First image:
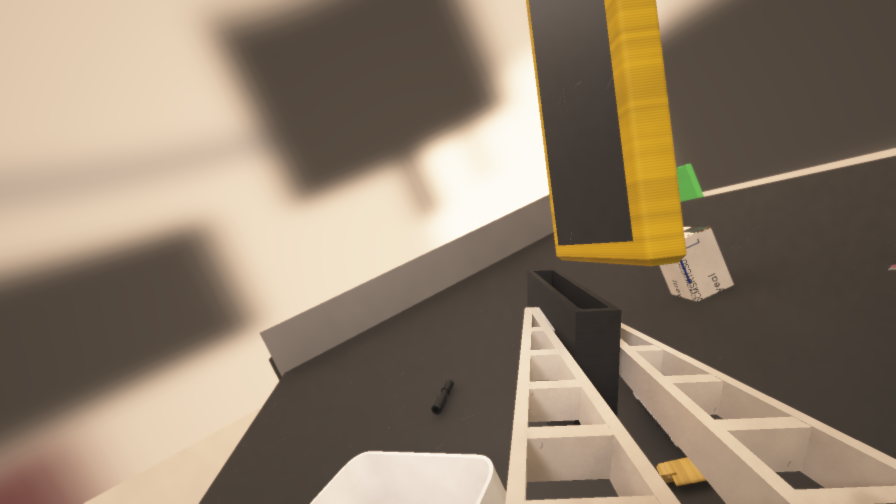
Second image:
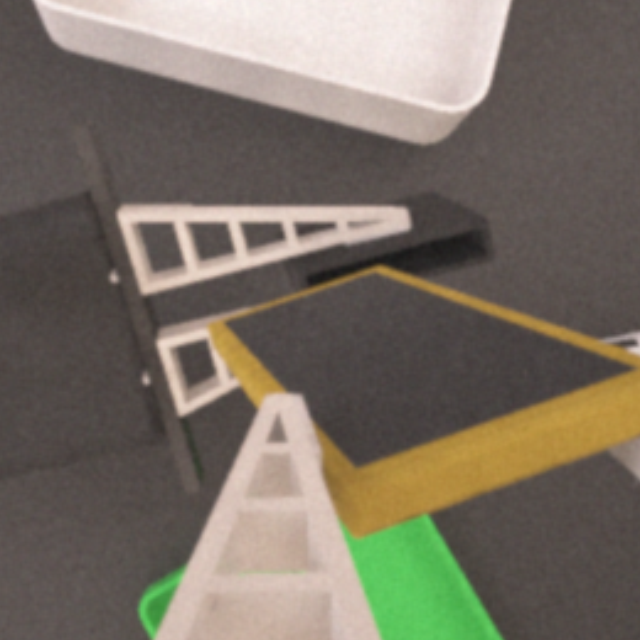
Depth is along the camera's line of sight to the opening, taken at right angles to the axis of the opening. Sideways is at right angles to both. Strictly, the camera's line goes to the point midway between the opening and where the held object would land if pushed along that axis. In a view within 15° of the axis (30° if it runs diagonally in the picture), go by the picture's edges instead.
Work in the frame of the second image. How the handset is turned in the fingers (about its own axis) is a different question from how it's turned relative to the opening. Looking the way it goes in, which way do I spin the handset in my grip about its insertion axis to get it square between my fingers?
Clockwise
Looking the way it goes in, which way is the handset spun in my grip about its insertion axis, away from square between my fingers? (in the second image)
Counterclockwise
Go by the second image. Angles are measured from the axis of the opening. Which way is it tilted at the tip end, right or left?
left
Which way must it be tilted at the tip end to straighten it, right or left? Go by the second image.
right
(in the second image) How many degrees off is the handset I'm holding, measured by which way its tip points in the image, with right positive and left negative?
-7°
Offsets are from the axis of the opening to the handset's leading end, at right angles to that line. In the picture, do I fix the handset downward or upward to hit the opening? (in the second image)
Fix it upward in the picture.
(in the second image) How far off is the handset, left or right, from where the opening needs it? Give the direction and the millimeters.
30.2 mm left
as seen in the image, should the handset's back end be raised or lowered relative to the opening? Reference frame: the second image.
it should be lowered.
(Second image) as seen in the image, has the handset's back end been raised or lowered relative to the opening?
it's been raised.
